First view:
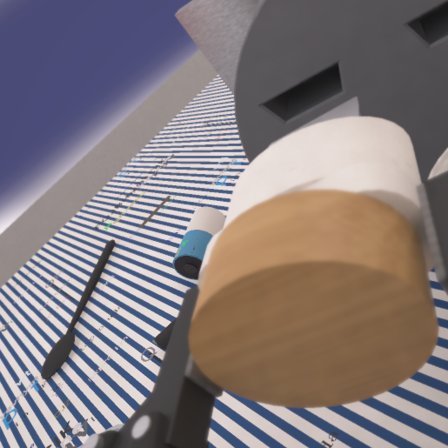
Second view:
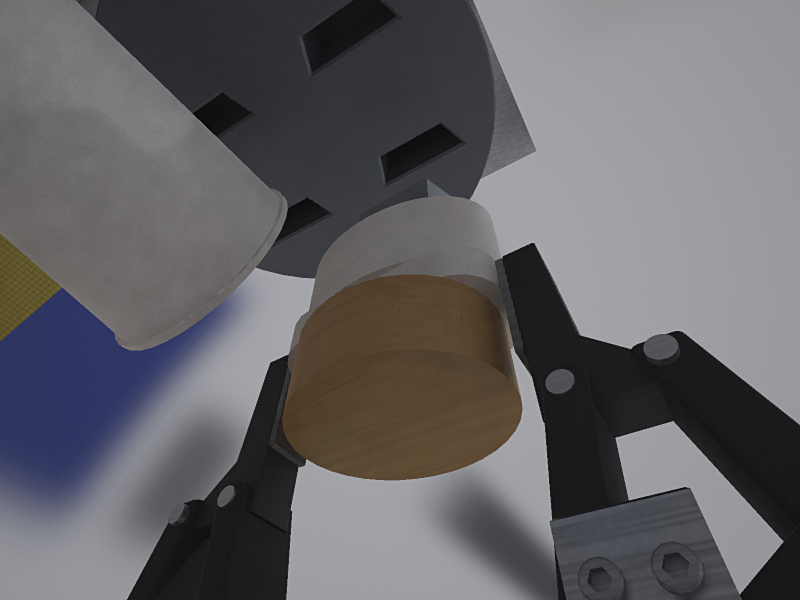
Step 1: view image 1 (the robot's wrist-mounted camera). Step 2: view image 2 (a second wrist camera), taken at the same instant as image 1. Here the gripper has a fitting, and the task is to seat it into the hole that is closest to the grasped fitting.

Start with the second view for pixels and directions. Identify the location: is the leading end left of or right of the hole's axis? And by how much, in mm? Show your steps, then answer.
Leading end at (400, 207), hole at (416, 153)
Gap along the axis ≈ 34.0 mm
Pushed straight in, it lands at (400, 161)
Its miss has a component of 15.9 px left
Scale that way ≈ 2.56 px/mm
Offset = 15.9 / 2.56 = 6.2 mm
So: Left, 6.2 mm
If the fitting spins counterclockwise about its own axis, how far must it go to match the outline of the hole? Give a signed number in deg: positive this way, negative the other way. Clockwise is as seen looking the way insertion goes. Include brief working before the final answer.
Across its leading end, its midline runs from (363, 227) to (441, 185)
Matched to the hole, that would run from (362, 226) to (441, 186)
So it's rolled about 1° counterclockwise
So: -1
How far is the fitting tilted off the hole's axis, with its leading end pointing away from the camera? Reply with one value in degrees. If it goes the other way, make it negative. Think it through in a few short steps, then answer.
Leading end at (400, 207)
50 mm back along its center line: (400, 307)
If it were straight, that would be at (400, 307)
The difference has a component of 0.0 px away from the camera
At about 2.75 px/mm, that's 0.0 / 2.75 = 0.0 mm
Its back end leans asin(0.0 / 50) = 0° that way
So: 0
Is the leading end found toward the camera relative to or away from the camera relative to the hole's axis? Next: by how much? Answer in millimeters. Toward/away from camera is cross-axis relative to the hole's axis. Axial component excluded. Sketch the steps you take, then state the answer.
The second view: leading end at (400, 207), hole at (416, 153)
The first view: leading end at (320, 132), hole at (306, 96)
Let g be the gap along the axis, d the offset away from the second view's camera, and s the offset to the right in the second view
s ≈ -6.2 mm
In the second view it looks 17.3 mm out along the axis: 0.43 g + 0.9 d + 0.03 s = 17.3
In the first view it looks 11.0 mm out along the axis: 0.43 g - 0.89 d + 0.12 s = 11.0
Solving: g = 34.0 mm, d = 3.2 mm
So: Away, 3.2 mm
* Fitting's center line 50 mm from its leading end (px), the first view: (316, 229)
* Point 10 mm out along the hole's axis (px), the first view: (305, 108)
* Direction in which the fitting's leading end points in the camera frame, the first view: [0.02, -0.64, 0.77]
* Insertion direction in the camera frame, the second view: [0.00, -0.67, 0.74]
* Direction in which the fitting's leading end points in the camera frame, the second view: [0.00, -0.67, 0.74]
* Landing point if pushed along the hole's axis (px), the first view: (321, 88)
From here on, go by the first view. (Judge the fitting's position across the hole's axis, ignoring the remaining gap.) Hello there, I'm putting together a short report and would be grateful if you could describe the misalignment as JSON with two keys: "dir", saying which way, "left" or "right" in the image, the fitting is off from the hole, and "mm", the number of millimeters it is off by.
{"dir": "right", "mm": 5.8}
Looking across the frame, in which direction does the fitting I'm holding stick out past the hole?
To the right.
